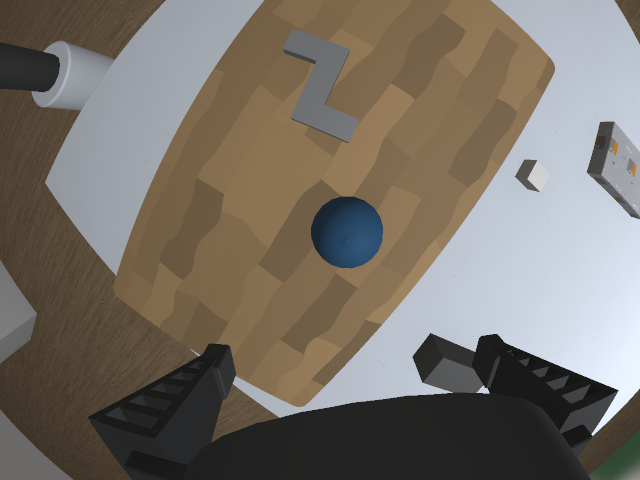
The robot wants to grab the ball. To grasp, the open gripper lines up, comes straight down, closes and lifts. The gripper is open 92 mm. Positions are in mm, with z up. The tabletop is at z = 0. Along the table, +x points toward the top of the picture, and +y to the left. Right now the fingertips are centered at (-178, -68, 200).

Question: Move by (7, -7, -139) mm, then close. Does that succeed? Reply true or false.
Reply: false

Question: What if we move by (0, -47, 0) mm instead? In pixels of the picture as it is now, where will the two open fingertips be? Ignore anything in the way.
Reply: (360, 364) and (559, 337)

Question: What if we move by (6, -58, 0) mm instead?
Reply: (391, 350) and (578, 322)

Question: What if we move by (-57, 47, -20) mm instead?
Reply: (180, 406) and (345, 418)

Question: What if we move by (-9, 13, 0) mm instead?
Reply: (205, 374) and (439, 373)

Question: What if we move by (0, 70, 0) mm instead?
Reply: (94, 337) and (290, 359)

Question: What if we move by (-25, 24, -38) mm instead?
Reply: (217, 349) and (391, 350)

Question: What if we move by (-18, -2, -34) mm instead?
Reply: (260, 346) and (443, 340)
